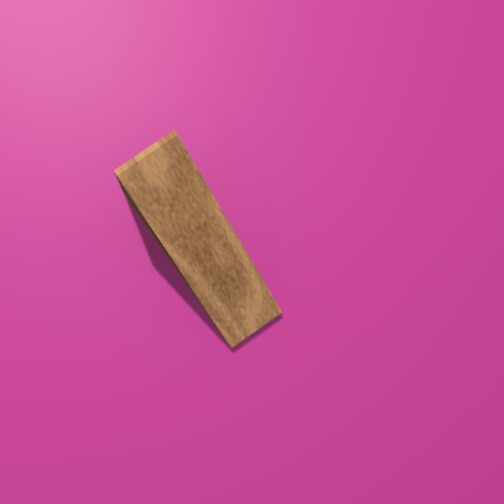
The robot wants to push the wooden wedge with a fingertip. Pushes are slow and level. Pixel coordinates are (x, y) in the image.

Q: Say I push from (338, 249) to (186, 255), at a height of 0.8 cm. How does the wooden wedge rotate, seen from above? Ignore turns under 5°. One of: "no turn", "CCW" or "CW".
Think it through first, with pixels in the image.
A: In the image, it goes mostly left.
The center of mass is at (187, 226).
The push's line passes below the center of mass.
Pushing left, below the center of mass, turns it clockwise.
Answer: CW
